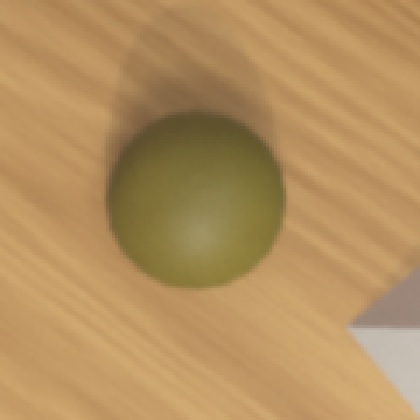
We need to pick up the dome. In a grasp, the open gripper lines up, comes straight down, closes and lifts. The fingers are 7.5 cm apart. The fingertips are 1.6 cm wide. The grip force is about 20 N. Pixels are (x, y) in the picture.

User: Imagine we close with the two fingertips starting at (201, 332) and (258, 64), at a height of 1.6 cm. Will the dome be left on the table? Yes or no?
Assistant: Yes
